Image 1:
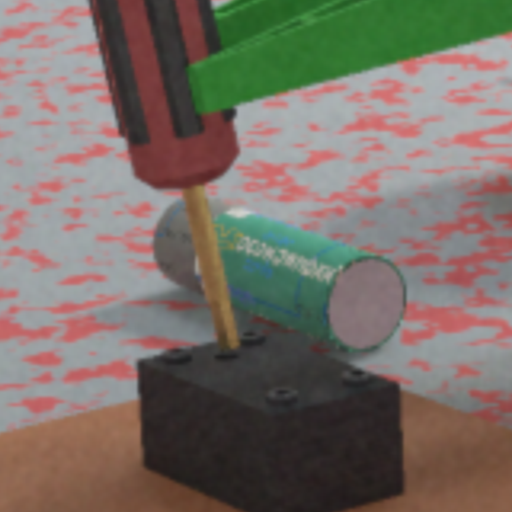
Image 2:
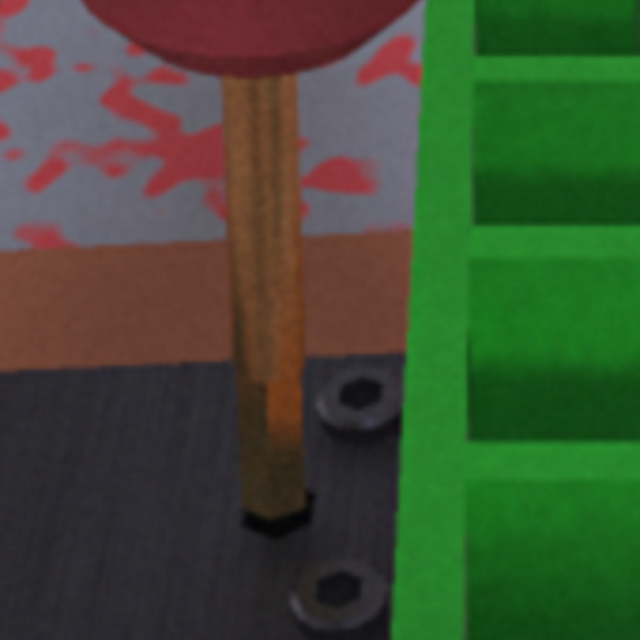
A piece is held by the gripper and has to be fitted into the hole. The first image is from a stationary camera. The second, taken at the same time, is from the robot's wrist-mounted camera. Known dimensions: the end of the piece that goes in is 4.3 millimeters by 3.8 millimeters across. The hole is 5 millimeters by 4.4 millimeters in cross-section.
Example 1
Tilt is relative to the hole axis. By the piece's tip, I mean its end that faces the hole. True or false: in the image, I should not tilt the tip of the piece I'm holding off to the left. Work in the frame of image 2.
True
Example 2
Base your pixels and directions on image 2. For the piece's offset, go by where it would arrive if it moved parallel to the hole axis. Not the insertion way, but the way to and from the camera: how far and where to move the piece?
0.7 mm farther from the camera
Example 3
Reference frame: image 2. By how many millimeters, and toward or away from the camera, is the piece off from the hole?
0.7 mm toward the camera.
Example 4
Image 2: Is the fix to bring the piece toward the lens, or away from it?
Away from the lens, 0.7 mm.
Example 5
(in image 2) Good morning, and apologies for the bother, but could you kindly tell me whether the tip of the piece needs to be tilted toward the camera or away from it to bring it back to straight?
Away
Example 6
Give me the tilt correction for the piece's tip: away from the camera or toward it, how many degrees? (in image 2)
Away from the camera, 6°
